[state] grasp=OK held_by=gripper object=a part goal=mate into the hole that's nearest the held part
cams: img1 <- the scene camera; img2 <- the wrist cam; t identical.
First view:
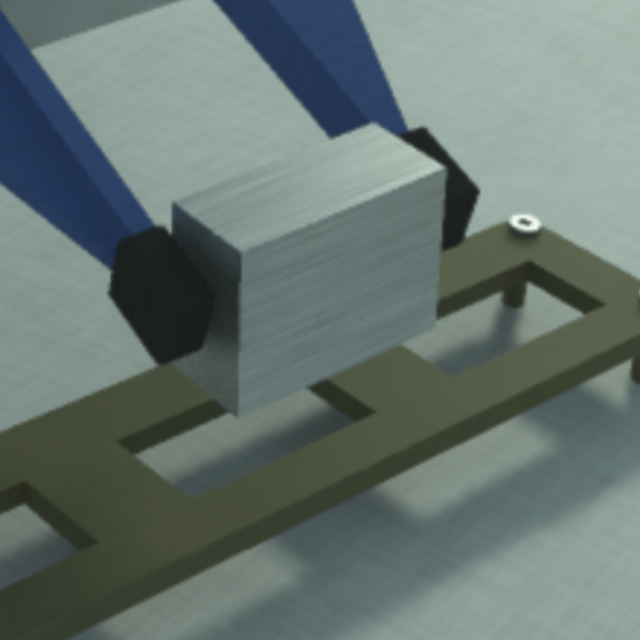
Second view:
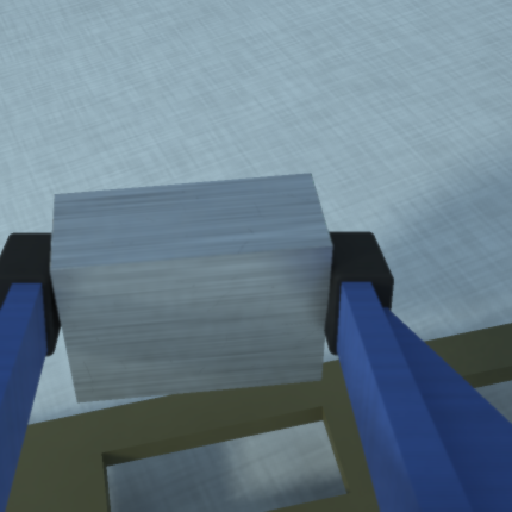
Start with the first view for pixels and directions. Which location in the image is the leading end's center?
(304, 346)
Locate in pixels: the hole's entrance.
(248, 426)
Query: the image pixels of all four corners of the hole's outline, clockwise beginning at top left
(116, 441), (299, 360), (376, 412), (191, 499)
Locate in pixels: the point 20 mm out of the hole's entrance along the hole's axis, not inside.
(258, 332)
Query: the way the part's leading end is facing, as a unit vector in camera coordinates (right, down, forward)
[0.03, 0.89, 0.45]
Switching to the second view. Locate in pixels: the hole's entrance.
(221, 472)
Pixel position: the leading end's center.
(195, 352)
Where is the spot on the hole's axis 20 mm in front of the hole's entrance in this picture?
(209, 409)
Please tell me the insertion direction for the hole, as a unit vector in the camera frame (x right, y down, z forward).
[0.13, 0.73, 0.67]
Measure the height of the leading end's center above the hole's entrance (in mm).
23.0 mm
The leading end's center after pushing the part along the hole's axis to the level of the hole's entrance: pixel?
(210, 425)
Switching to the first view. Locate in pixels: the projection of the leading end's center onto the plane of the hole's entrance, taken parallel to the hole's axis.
(292, 456)
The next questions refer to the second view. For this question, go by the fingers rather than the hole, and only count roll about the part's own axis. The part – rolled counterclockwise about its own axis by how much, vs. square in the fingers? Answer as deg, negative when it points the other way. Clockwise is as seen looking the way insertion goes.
4.4
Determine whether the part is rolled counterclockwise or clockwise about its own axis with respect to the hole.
clockwise
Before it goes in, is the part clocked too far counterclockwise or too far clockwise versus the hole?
clockwise
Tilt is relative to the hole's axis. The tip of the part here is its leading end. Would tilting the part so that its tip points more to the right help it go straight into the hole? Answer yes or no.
yes
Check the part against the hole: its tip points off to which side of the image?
Left
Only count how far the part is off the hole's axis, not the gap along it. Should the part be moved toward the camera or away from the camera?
toward the camera
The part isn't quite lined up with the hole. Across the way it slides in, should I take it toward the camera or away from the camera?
toward
